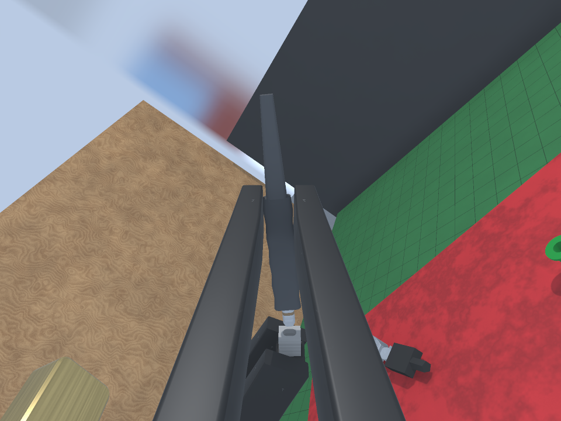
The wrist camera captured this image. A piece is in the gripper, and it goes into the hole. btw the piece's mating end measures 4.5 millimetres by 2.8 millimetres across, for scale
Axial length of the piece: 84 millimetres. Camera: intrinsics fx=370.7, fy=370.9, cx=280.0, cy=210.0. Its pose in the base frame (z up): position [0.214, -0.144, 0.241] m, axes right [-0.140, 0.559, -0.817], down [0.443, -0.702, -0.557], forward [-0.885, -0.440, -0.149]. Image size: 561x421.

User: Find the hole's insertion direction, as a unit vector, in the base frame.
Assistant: [-0.06, -0.81, -0.59]
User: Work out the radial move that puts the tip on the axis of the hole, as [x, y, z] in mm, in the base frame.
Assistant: [1.1, 0.0, -0.1]
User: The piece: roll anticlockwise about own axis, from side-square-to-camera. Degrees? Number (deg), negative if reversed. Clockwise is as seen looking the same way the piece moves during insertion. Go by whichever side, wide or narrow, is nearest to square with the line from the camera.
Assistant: -3
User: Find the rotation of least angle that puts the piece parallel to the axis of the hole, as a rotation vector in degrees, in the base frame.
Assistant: [-4, 4, -5]
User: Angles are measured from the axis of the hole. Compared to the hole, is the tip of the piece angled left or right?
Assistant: Right.
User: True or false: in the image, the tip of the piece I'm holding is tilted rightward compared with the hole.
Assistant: True
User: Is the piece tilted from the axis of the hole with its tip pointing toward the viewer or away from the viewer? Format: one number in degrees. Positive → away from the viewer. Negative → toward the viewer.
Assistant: -7
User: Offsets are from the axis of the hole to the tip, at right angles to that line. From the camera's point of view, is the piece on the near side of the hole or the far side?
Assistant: The far side.
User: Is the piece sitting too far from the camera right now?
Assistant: Yes
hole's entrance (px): [289, 332]
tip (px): [289, 324]
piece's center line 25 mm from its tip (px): [283, 268]
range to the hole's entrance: 14.8 cm
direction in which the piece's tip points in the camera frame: [0.09, 0.92, 0.38]
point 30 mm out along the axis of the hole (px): [287, 270]
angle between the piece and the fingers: 102 degrees
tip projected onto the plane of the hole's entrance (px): [289, 330]
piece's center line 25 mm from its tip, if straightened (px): [287, 273]
